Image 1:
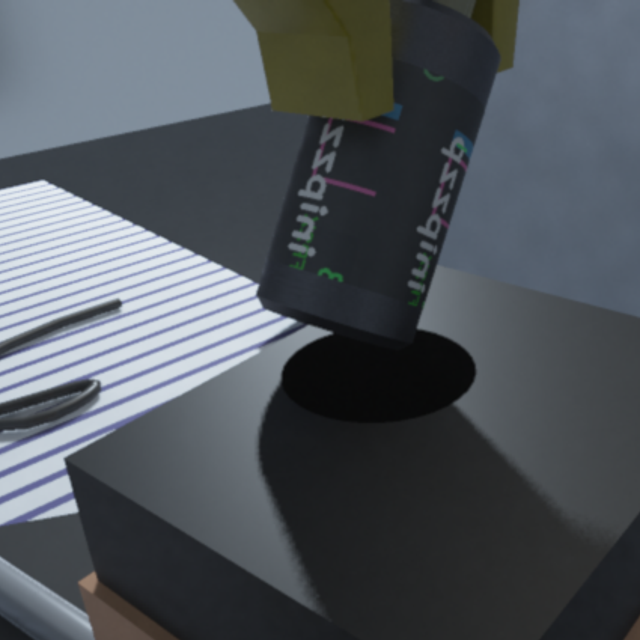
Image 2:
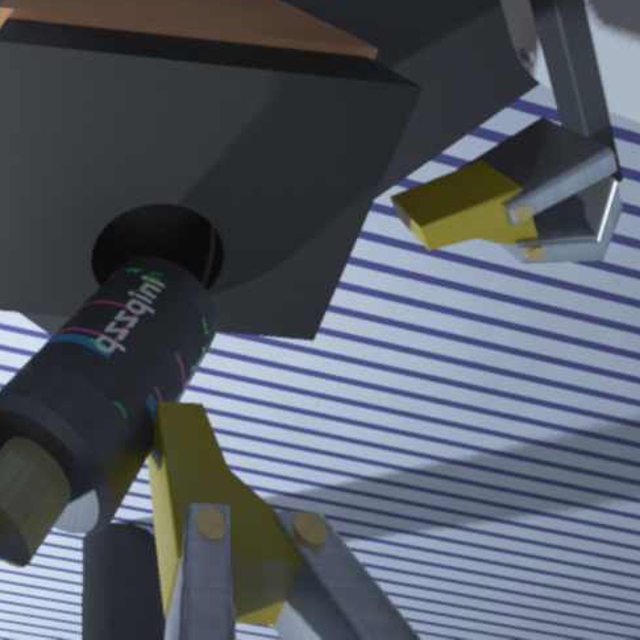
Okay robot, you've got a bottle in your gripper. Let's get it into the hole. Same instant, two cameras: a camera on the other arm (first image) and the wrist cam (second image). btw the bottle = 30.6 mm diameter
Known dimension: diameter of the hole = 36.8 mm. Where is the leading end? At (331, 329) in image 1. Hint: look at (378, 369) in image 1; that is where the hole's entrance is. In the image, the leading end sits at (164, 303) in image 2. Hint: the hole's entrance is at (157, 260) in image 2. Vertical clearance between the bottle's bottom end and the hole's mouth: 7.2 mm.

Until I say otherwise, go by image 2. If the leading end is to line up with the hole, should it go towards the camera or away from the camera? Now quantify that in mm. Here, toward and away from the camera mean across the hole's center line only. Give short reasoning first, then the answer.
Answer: Image 2: leading end at (164, 303), hole at (157, 260)
Image 1: leading end at (331, 329), hole at (378, 369)
Let g be the gap along the axis, d the offset away from image 2's camera, and s the offset to the right in image 2
s ≈ -0.2 mm
In image 2 it looks 11.7 mm out along the axis: 0.62 g + 0.79 d = 11.7
In image 1 it looks 8.0 mm out along the axis: 0.87 g + 0.18 d - 0.46 s = 8.0
Solving: g = 7.2 mm, d = 9.2 mm
Answer: towards, 9.2 mm
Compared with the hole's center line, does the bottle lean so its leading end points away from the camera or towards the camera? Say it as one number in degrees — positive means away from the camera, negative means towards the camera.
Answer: +11
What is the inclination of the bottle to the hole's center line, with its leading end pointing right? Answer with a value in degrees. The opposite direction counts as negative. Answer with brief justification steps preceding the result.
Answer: Leading end at (164, 303)
50 mm back along its center line: (61, 439)
If it were straight, that would be at (200, 490)
The difference has a component of 129.3 px left
At about 5.18 px/mm, that's 129.3 / 5.18 = 25.0 mm
Its tail end leans asin(25.0 / 50) = 30° that way, so its leading end points right
Answer: +30
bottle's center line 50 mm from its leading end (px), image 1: (410, 69)
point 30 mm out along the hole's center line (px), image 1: (371, 216)
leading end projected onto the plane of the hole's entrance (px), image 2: (161, 286)
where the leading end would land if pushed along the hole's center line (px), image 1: (333, 362)
